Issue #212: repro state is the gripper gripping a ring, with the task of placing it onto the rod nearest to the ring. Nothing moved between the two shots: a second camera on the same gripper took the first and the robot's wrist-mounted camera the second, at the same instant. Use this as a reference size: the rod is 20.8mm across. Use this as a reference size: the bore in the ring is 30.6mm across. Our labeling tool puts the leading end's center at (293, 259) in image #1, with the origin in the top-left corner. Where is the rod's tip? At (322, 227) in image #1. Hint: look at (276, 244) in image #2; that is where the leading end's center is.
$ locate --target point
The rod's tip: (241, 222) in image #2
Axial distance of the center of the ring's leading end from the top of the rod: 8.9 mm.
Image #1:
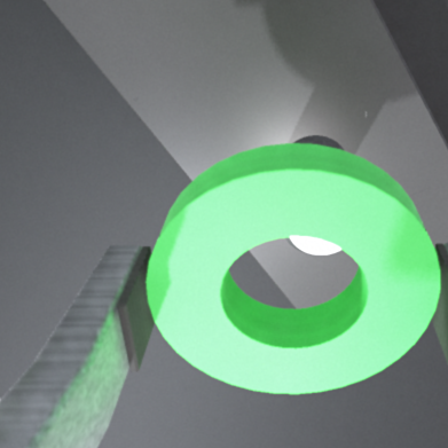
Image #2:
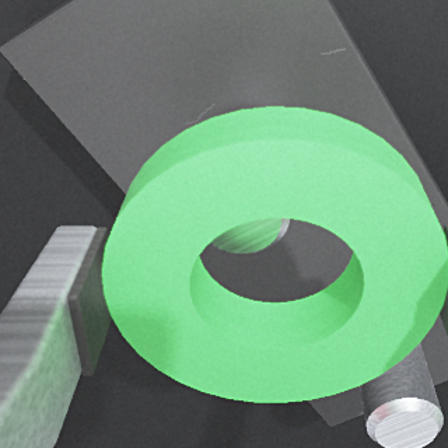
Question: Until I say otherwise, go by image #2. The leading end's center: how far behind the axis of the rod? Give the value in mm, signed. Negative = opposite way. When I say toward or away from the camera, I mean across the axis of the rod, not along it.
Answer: -2.2

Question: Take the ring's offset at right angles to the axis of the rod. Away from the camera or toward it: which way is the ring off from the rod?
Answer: toward

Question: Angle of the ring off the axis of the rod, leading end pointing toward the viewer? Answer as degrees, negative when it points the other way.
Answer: 0

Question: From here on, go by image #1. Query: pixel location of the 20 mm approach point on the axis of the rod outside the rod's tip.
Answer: (329, 289)

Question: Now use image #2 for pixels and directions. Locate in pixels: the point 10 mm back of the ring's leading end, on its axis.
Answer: (277, 284)

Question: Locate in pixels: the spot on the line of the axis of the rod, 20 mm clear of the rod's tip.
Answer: (236, 298)

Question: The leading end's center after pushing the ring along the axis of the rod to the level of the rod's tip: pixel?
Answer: (275, 214)

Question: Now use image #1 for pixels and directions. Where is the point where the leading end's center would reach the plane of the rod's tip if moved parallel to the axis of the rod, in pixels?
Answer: (293, 234)

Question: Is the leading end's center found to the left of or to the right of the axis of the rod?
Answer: Left
